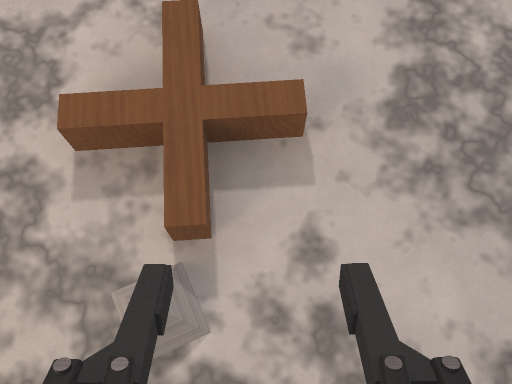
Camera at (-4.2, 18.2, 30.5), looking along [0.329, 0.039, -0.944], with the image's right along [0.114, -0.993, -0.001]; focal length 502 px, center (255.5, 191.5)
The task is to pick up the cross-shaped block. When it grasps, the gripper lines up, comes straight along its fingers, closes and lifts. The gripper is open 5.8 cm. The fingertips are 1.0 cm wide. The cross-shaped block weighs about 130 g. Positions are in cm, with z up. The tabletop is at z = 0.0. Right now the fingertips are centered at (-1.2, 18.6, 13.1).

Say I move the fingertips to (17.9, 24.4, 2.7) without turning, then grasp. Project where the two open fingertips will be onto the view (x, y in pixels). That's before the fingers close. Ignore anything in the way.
(160, 10) and (246, 9)

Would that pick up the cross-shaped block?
Yes

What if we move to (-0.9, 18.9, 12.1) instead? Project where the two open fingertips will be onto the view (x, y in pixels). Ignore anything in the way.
(168, 270) and (326, 269)

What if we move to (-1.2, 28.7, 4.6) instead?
(5, 281) and (118, 281)

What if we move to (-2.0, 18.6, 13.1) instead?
(168, 298) and (338, 297)

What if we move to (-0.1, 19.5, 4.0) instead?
(186, 282) and (296, 282)
